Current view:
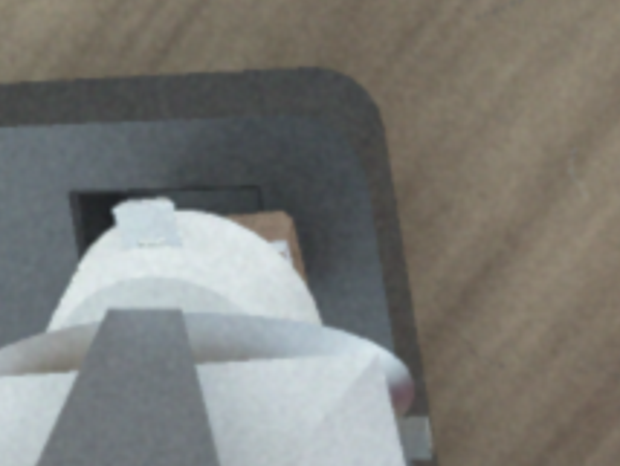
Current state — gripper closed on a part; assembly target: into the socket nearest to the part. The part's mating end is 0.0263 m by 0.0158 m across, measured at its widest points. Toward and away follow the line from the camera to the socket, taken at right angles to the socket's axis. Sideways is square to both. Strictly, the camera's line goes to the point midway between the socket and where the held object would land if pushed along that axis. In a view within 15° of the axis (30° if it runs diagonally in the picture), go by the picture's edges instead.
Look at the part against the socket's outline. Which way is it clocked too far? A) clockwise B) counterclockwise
B
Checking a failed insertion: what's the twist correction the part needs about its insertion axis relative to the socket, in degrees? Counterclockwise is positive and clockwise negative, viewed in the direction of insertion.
-3°
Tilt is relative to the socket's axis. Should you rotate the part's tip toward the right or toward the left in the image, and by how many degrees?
Toward the right, 4°
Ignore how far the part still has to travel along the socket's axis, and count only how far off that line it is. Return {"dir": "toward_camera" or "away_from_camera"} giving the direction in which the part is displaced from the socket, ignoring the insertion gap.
{"dir": "toward_camera"}
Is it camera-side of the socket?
Yes.
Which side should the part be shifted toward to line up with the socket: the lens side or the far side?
the far side
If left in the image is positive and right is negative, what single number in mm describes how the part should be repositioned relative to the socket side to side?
+6.2 mm
